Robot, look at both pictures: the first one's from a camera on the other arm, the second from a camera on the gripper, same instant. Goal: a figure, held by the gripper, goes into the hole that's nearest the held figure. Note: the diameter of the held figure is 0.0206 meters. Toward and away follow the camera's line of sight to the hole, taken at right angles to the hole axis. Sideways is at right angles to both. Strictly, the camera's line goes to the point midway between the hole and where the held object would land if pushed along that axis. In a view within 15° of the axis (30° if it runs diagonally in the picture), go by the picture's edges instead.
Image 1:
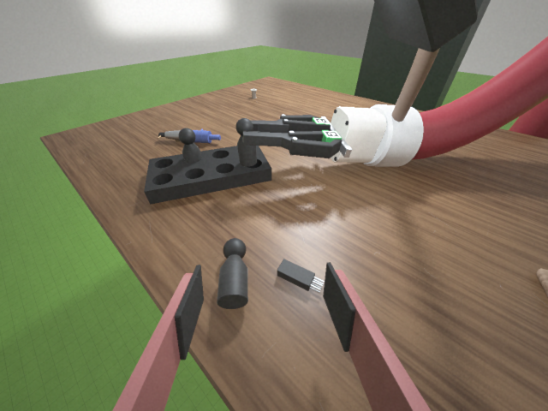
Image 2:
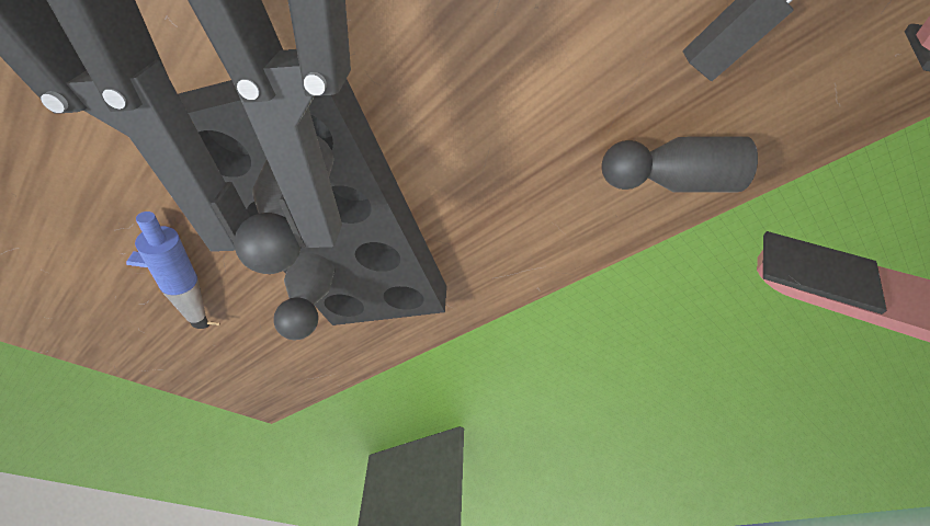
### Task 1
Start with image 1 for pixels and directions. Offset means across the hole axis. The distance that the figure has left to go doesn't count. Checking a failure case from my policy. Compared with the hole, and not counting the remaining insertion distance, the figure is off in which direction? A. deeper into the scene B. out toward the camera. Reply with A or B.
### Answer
A

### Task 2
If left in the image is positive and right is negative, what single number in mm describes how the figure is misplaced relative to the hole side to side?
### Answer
+5.6 mm

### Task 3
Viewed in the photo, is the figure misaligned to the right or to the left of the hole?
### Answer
Left

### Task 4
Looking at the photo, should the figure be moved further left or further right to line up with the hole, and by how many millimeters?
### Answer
Further right, 5.6 mm
